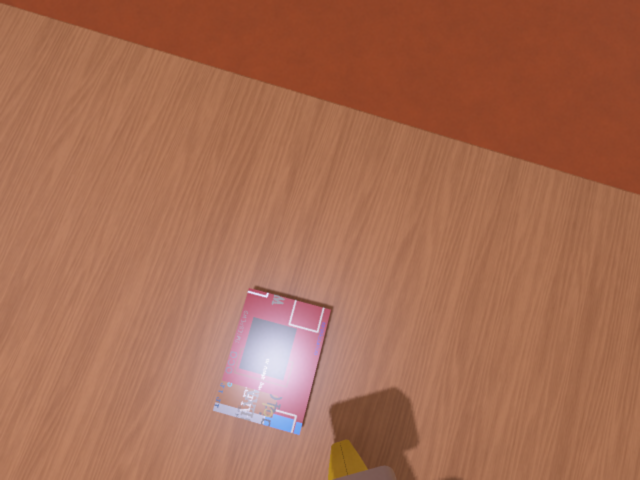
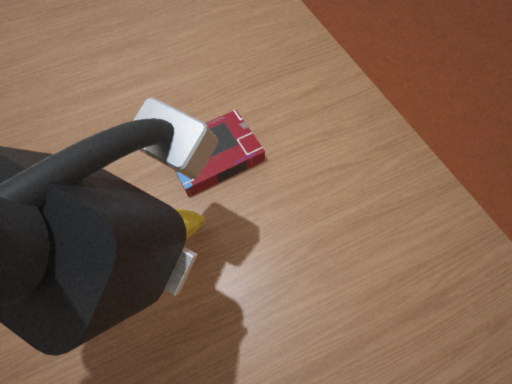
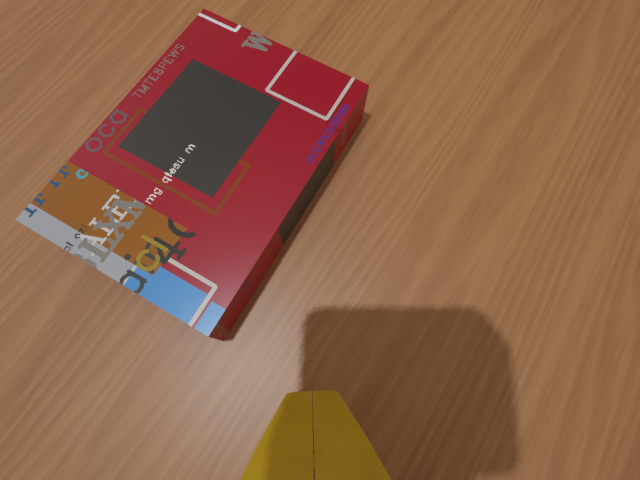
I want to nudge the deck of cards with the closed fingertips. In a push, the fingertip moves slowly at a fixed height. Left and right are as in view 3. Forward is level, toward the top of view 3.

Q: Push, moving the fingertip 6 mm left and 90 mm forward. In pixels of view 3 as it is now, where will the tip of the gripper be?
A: (296, 86)

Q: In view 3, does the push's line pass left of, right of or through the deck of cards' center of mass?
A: Right of it

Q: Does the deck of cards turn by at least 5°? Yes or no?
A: Yes

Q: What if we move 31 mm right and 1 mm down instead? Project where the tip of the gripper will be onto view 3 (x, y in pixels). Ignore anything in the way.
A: (442, 399)

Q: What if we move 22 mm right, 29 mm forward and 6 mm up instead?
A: (402, 273)
